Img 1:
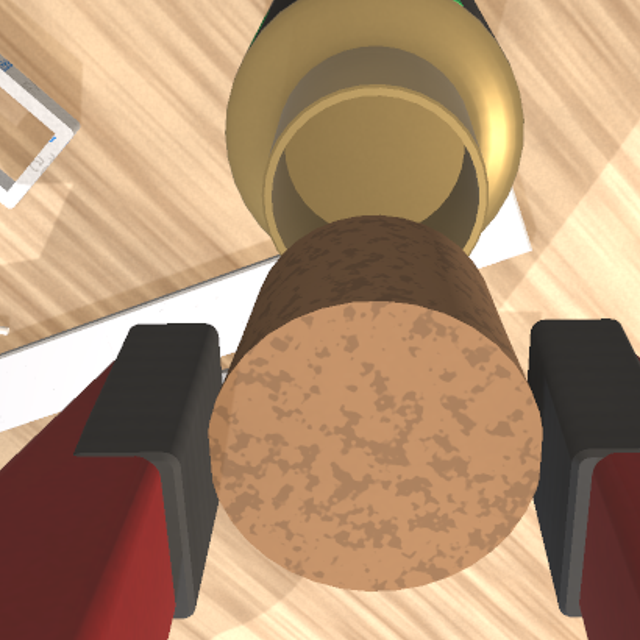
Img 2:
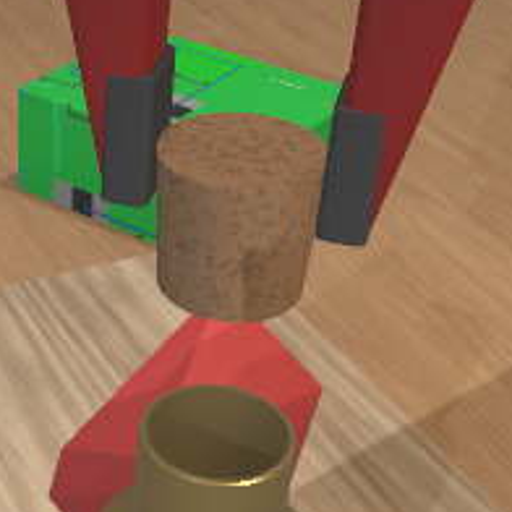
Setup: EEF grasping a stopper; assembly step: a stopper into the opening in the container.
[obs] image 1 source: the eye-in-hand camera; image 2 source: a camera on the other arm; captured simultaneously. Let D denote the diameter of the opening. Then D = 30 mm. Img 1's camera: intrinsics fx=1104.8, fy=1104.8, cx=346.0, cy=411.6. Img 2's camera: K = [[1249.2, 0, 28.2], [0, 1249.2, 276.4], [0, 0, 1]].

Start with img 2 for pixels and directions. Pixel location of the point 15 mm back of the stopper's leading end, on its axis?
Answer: (236, 213)
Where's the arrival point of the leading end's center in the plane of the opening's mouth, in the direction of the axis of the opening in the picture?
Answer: (212, 439)
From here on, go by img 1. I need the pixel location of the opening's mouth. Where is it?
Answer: (375, 200)
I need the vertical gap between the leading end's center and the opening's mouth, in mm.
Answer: 39.3
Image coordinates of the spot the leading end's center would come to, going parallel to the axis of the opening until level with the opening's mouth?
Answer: (373, 220)
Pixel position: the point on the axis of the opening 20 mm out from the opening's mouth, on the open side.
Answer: (375, 248)
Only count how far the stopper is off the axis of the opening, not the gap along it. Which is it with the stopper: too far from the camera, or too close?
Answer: Too far from the camera, 2.9 mm.
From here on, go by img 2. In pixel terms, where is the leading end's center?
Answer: (229, 281)
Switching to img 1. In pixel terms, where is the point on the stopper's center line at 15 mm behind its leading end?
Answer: (374, 391)
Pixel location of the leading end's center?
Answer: (374, 331)
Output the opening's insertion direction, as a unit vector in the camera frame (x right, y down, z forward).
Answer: [0.02, -0.48, 0.88]
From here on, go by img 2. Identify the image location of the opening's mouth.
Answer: (217, 431)
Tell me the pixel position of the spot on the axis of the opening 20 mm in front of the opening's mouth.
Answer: (225, 354)
